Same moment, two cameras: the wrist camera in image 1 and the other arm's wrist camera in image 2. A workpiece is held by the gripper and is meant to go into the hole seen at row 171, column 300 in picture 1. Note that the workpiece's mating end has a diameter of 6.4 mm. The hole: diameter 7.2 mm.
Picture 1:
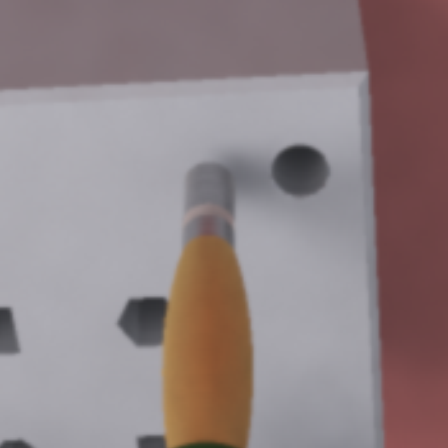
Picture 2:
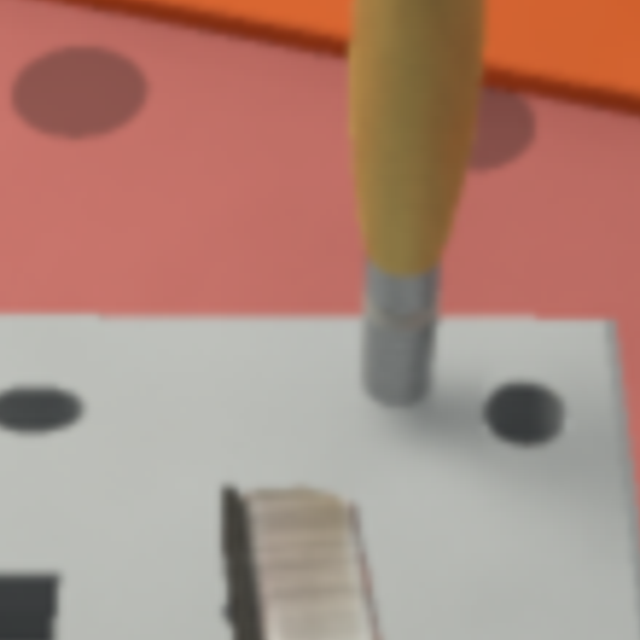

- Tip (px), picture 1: x=209, y=183
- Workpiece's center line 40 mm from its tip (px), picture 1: x=207, y=377
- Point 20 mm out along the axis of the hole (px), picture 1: x=306, y=255
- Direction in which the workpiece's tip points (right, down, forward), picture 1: [-0.10, -0.68, 0.73]
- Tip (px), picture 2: x=396, y=380
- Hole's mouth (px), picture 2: x=525, y=413
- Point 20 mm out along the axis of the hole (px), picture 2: x=546, y=254
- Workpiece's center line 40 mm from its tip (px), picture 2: x=418, y=28
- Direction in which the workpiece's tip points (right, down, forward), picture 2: [0.01, 0.64, 0.77]
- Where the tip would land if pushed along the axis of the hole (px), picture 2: x=394, y=404
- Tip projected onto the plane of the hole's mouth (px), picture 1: x=209, y=170
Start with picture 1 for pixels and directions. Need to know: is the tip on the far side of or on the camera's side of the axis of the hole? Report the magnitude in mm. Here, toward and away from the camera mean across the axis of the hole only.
0 mm
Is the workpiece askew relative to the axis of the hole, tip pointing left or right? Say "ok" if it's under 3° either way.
ok
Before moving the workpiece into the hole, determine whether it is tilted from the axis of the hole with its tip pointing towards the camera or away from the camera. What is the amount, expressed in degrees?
Towards, 1.1°
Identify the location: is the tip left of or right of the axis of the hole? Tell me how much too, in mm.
Left, 11 mm
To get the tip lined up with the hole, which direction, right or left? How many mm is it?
Right, 11 mm
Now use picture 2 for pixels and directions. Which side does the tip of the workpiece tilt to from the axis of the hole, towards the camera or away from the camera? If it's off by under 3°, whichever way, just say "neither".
neither
